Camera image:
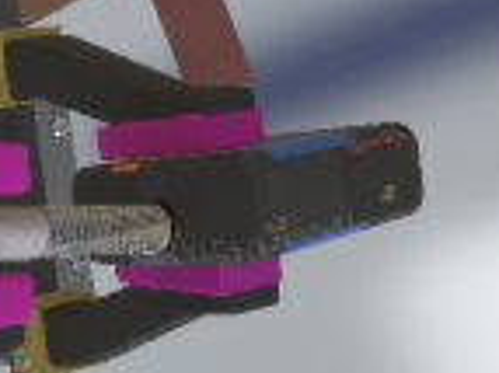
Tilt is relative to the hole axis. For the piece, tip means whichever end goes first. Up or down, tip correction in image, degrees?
Up 8.1°
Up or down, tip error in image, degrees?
Down 8.1°
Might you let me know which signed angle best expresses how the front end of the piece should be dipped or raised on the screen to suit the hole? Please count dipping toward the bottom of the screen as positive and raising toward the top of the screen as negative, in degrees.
-8.1°
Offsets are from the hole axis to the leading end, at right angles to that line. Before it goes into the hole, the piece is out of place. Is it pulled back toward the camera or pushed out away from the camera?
Pulled back
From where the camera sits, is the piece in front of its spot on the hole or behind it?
in front
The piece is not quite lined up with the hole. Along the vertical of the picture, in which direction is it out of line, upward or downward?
Downward
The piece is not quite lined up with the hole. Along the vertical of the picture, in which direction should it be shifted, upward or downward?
Upward
